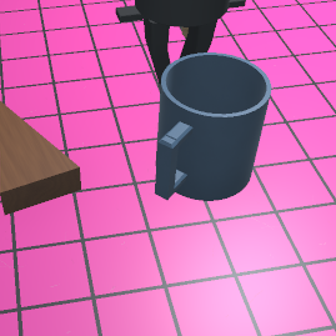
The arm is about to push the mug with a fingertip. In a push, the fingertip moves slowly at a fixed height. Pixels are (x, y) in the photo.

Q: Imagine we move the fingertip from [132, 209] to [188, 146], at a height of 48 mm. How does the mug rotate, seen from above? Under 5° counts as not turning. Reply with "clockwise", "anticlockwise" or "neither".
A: neither
